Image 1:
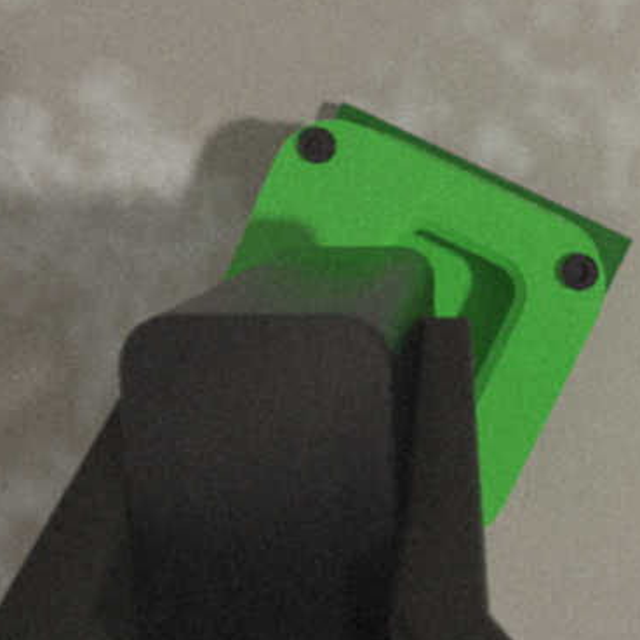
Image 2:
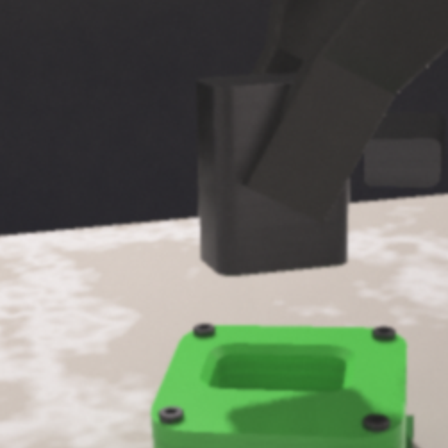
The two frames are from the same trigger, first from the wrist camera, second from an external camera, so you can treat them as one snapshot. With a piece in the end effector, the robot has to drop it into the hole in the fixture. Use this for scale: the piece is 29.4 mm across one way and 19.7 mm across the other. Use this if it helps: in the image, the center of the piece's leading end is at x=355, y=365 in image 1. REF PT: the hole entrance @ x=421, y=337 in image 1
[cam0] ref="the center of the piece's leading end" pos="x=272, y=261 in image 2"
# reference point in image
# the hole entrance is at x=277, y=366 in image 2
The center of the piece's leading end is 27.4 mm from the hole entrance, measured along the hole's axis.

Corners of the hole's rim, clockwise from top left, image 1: x=402, y=220, x=524, y=279, x=440, y=452, x=323, y=393
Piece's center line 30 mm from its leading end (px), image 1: x=294, y=460
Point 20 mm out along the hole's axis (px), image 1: x=392, y=364
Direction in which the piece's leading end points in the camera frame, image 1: [0.00, -0.15, 0.99]
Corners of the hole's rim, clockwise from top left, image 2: x=219, y=346, x=347, y=348, x=342, y=388, x=205, y=384
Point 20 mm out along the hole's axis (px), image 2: x=275, y=286
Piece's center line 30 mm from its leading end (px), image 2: x=272, y=124
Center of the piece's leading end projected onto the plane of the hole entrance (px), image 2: x=276, y=372
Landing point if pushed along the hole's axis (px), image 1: x=403, y=328
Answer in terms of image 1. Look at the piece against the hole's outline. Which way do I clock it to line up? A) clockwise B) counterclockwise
A
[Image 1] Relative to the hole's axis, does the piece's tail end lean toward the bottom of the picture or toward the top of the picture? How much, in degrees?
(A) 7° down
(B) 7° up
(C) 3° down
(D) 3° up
C
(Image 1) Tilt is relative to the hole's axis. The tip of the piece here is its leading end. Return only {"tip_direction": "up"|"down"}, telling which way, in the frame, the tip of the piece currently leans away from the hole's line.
{"tip_direction": "up"}
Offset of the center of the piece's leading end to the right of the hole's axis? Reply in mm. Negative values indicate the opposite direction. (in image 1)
-3
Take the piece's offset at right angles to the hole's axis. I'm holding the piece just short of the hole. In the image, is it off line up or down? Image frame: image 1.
up
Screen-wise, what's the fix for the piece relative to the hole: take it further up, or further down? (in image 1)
Take it further down on the screen.
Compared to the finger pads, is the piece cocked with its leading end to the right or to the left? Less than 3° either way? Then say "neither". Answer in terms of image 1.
neither
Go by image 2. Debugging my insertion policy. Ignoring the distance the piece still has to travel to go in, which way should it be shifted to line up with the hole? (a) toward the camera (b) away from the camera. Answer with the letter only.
b
